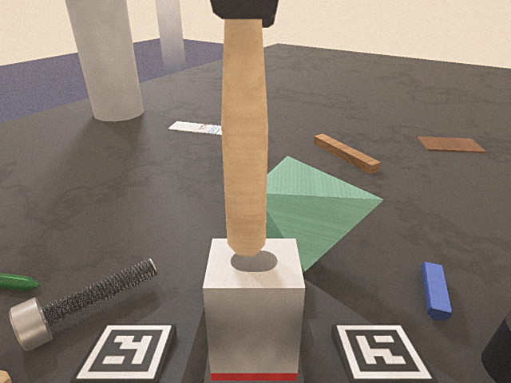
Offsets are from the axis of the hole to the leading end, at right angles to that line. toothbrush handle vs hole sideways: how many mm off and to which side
2 mm, left
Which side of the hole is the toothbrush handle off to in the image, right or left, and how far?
Left, 2 mm
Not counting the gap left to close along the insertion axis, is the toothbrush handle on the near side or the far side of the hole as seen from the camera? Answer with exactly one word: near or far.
far
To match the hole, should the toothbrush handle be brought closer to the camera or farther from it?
Closer
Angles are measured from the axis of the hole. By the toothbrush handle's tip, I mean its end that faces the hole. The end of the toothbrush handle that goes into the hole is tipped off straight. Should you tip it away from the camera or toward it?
toward
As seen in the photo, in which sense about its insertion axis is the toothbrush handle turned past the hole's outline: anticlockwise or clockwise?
clockwise
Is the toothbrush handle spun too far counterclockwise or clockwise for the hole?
Clockwise
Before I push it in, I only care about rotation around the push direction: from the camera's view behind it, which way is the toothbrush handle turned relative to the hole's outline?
Clockwise
